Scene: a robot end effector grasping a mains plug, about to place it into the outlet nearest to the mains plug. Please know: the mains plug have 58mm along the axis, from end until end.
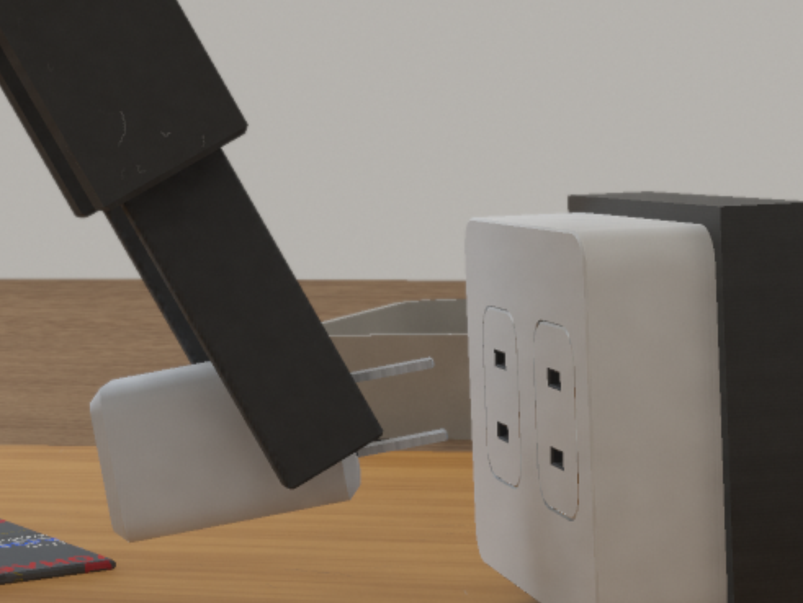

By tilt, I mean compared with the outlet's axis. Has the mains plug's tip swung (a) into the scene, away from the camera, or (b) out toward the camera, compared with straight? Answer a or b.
b
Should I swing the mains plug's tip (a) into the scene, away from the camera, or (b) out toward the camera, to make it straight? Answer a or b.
a
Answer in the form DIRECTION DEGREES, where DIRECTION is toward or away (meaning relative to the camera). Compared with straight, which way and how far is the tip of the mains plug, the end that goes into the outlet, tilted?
toward 11
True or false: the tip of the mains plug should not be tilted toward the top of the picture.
True
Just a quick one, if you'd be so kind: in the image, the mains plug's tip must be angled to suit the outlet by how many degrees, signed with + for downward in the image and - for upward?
+7°
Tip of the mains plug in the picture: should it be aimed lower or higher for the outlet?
lower
